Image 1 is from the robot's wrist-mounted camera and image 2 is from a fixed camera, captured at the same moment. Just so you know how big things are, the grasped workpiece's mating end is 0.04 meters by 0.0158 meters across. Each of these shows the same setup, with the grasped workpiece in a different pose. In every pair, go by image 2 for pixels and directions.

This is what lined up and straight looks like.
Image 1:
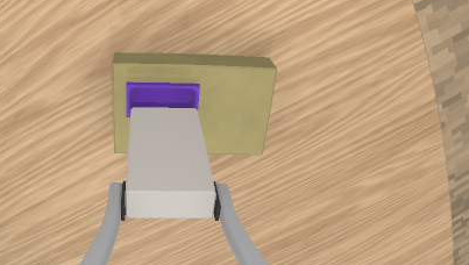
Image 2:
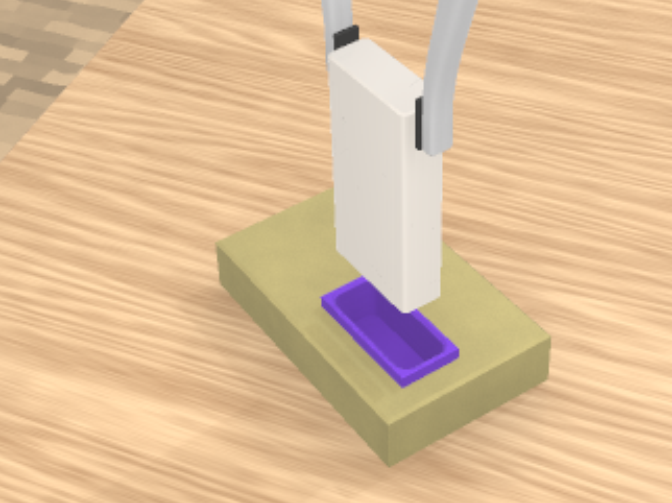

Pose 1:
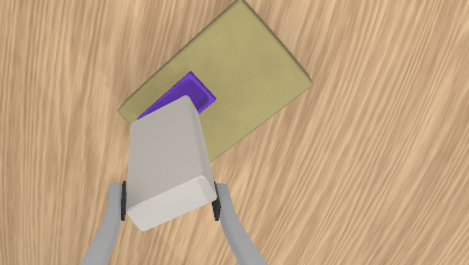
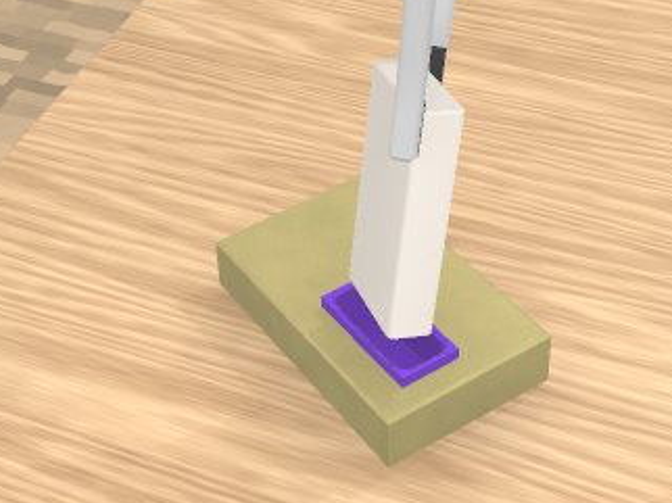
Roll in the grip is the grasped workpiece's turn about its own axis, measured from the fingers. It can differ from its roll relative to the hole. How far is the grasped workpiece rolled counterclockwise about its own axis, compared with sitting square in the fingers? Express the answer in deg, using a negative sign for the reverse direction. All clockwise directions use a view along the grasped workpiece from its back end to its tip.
31
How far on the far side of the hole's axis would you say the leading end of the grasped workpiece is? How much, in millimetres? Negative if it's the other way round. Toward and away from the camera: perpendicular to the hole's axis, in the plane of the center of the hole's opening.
-4.7
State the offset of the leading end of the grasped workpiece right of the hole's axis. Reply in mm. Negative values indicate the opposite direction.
0.3
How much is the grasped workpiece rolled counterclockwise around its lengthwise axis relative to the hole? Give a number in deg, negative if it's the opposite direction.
-16
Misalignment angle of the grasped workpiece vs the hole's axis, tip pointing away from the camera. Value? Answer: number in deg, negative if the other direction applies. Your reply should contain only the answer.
-12
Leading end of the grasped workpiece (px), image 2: [388, 305]
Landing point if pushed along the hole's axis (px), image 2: [389, 331]

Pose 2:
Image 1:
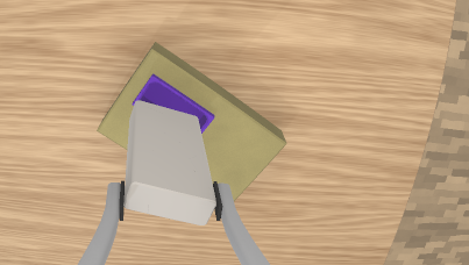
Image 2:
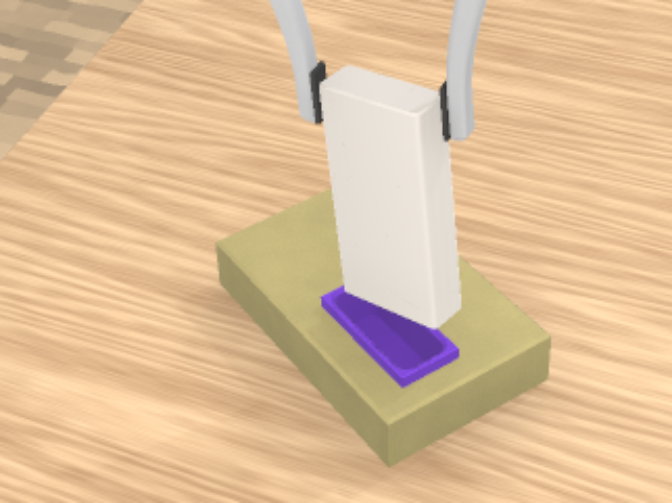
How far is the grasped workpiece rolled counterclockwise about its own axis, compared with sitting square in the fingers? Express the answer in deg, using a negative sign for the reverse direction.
-16
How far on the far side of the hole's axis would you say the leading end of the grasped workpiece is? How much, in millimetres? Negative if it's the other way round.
-1.2
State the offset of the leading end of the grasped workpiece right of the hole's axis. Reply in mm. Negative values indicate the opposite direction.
4.9
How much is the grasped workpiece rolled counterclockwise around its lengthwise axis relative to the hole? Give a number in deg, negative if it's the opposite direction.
16
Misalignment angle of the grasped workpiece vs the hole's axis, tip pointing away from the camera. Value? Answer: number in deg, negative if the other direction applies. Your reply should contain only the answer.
-8
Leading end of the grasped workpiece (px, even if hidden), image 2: [402, 299]
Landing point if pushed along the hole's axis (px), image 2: [402, 323]

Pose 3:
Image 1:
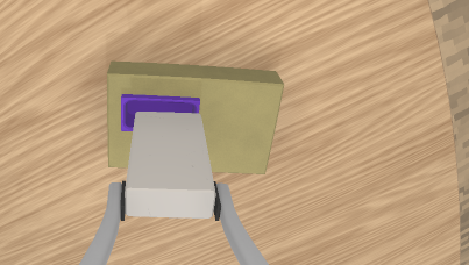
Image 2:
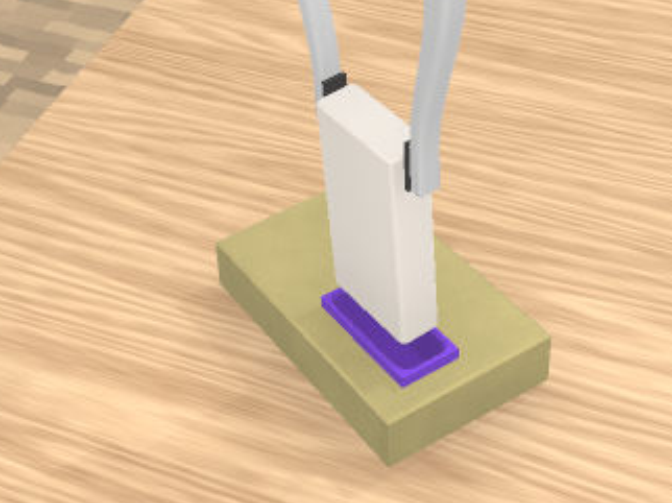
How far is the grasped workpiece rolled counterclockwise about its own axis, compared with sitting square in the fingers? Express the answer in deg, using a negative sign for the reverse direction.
0
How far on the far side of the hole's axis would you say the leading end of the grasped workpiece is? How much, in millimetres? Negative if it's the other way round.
5.9
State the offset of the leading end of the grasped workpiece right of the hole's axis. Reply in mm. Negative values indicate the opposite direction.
-0.7
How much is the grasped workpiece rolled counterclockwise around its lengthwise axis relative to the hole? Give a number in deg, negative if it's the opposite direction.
1
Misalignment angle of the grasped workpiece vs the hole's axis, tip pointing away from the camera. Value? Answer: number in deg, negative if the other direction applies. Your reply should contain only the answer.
2
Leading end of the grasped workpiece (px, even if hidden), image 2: [385, 302]
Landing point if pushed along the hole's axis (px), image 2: [385, 309]

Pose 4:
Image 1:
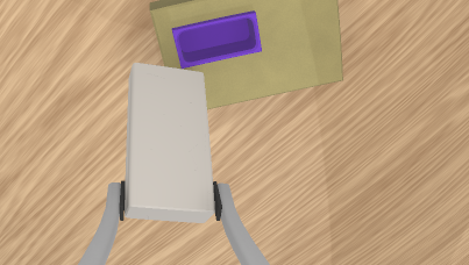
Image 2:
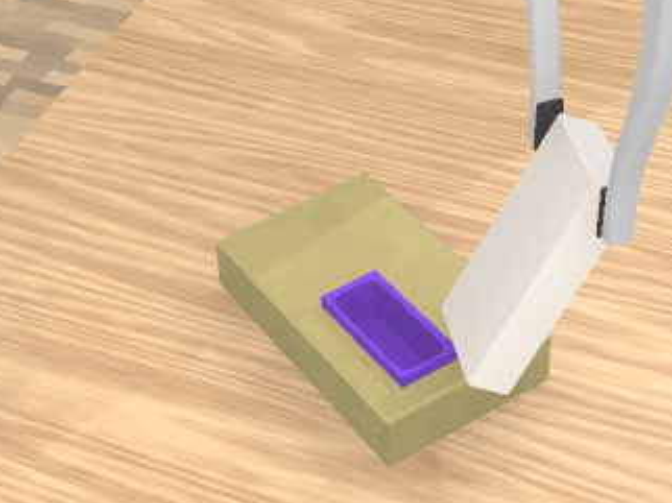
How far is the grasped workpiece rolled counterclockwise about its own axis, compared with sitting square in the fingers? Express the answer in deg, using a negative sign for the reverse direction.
-11
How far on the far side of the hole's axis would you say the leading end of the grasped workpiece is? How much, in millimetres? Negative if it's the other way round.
-19.5
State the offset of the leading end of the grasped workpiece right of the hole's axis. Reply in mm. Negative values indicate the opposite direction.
28.5
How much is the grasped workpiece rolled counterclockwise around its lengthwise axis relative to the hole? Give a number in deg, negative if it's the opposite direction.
-26
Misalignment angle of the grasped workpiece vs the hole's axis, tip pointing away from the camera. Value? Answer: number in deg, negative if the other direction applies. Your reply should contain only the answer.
-12
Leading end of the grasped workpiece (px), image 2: [473, 350]
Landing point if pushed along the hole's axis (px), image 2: [472, 365]
